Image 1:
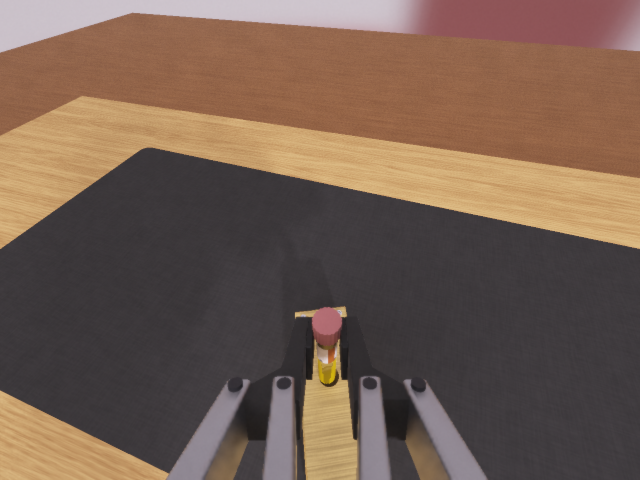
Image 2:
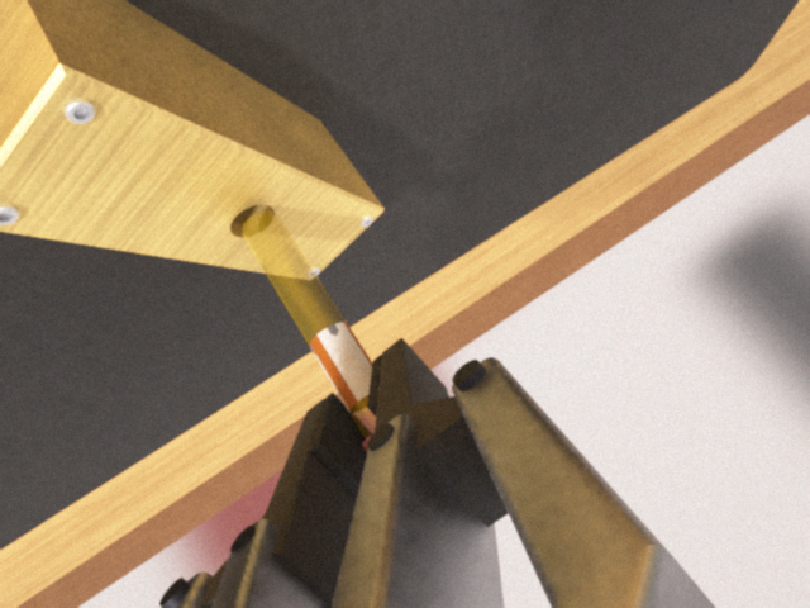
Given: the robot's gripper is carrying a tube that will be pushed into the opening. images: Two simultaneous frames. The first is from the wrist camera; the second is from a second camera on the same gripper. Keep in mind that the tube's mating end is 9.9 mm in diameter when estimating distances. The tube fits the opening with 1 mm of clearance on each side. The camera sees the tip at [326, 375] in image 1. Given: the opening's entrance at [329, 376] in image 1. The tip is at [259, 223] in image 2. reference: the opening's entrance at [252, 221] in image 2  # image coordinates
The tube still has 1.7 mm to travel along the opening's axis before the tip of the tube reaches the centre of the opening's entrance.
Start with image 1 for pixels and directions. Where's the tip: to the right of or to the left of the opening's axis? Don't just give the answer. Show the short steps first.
Tip at [326, 375], opening at [329, 376]
Gap along the axis ≈ 1.7 mm
Pushed straight in, it lands at [326, 376]
Its miss has a component of 2.1 px to the left
Scale that way ≈ 1.68 px/mm
Offset = 2.1 / 1.68 = 1.2 mm
Answer: Left
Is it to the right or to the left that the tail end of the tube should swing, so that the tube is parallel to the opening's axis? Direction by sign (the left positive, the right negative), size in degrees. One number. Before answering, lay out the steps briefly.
Tip at [326, 375]
50 mm back along its center line: [326, 341]
If it were straight, that would be at [326, 341]
The difference has a component of 0.0 px to the right
At about 2.16 px/mm, that's 0.0 / 2.16 = 0.0 mm
Its tail end leans asin(0.0 / 50) = 0° that way
Answer: 0
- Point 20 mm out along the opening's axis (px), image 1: [329, 364]
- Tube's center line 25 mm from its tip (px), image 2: [307, 301]
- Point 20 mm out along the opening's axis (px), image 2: [290, 282]
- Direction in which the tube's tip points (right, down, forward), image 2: [-0.54, -0.77, 0.33]
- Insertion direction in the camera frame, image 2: [-0.54, -0.77, 0.33]
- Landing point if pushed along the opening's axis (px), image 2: [256, 218]
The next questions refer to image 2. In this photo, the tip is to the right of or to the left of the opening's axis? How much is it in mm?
1.2 mm right
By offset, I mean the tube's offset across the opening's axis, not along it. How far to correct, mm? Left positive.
1.2 mm
